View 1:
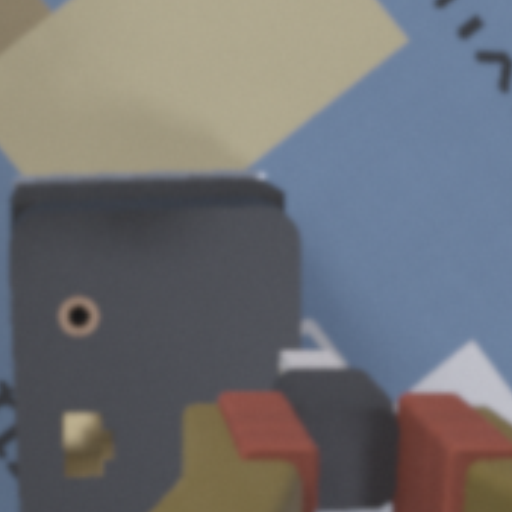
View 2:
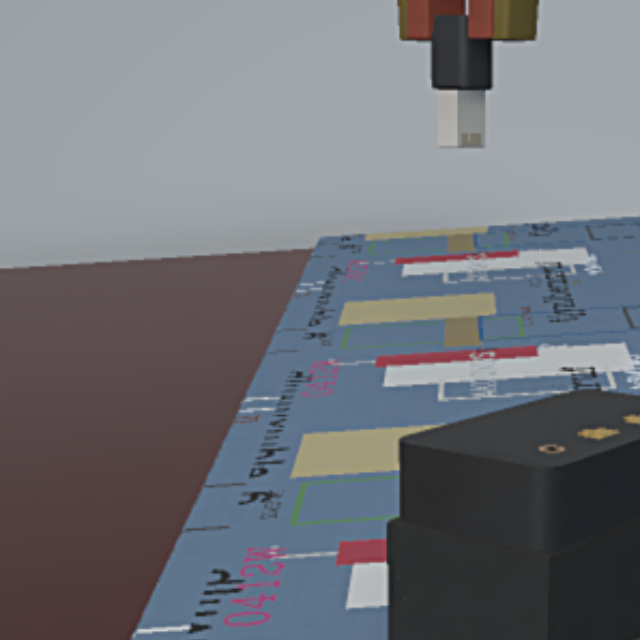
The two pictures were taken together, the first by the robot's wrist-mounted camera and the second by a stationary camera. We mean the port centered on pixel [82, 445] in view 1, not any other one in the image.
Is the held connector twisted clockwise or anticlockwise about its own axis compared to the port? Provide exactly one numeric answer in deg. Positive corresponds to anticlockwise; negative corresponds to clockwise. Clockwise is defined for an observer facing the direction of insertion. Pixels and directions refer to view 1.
-1.8
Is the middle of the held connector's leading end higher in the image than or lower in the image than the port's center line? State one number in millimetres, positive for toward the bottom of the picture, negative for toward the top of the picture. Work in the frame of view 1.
-27.8
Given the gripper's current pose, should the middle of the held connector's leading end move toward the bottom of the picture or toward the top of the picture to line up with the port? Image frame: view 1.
down
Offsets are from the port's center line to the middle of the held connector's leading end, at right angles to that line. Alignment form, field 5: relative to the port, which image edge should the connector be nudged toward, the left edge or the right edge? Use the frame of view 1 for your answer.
Left edge
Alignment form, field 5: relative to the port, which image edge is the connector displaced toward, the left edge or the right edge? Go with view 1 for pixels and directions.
Right edge
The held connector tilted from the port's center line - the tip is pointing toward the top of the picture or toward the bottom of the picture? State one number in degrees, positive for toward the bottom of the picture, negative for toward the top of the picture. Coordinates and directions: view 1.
0.0
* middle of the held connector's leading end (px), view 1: (303, 393)
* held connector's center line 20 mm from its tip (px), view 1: (328, 430)
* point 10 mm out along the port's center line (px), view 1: (83, 459)
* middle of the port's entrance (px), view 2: (599, 433)
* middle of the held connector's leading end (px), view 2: (461, 148)
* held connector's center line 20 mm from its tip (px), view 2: (462, 69)
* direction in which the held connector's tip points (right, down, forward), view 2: [-0.02, 0.96, 0.27]
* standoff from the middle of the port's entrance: 78.3 mm
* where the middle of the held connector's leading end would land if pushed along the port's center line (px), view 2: (460, 435)
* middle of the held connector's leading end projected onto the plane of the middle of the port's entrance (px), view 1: (238, 299)
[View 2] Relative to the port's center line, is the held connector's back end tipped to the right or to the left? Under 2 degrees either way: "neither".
neither
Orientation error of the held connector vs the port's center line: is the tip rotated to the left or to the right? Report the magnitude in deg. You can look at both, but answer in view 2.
0.0 degrees
